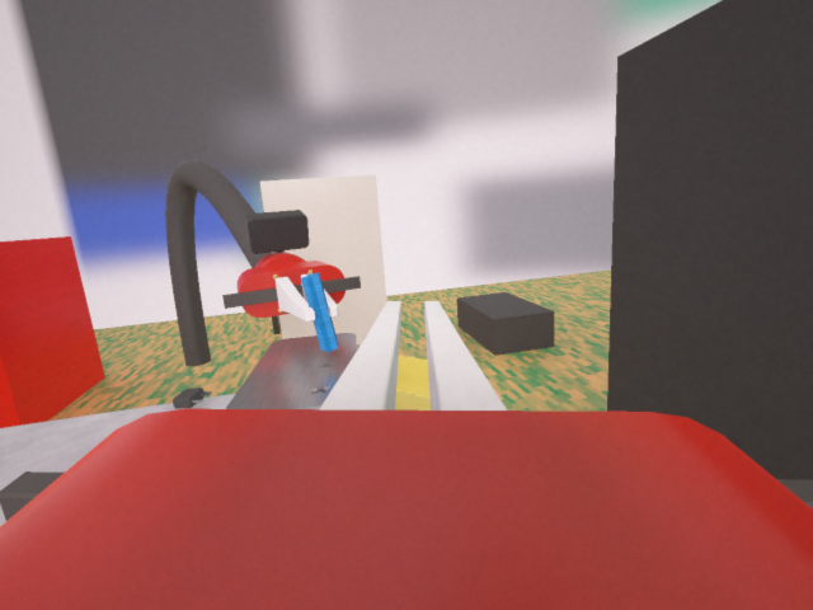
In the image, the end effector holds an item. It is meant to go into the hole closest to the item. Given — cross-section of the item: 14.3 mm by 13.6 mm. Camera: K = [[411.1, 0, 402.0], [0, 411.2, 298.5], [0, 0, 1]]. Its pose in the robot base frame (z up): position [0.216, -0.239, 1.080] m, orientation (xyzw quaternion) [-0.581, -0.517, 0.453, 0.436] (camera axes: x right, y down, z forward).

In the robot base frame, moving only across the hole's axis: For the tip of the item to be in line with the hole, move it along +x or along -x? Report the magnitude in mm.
Can't tell exactly from this view: probably between 1.0 mm -x and 10.0 mm +x. A closer look or another angle would help.
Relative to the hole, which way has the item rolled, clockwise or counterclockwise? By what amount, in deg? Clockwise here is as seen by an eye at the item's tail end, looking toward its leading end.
Can't tell exactly from this view: somewhere between 6° counterclockwise and 39° counterclockwise. I'd look again from closer, or from another side.
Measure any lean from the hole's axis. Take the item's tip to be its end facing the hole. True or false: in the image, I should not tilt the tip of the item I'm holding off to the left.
False
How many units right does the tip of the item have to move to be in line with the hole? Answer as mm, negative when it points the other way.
-5.1
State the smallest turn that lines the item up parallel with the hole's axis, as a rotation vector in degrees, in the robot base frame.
[-7, -6, 0]
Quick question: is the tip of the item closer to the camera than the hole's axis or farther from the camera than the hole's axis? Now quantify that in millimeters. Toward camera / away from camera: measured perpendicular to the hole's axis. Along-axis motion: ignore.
Can't tell exactly from this view: probably between 5.0 mm closer and 7.0 mm farther. A closer look or another angle would help.
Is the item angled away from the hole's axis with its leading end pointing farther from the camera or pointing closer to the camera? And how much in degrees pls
5° farther
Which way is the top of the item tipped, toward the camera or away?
toward
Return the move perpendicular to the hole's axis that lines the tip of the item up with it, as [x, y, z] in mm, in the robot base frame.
[2.1, -4.8, 0.0]
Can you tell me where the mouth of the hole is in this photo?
(326, 364)
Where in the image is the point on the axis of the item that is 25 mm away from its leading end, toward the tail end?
(322, 319)
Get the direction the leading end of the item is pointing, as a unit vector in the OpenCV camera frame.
[0.19, 0.93, 0.31]
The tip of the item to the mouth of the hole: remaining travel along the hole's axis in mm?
12.0 mm
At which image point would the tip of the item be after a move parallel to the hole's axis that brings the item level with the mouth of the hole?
(332, 363)
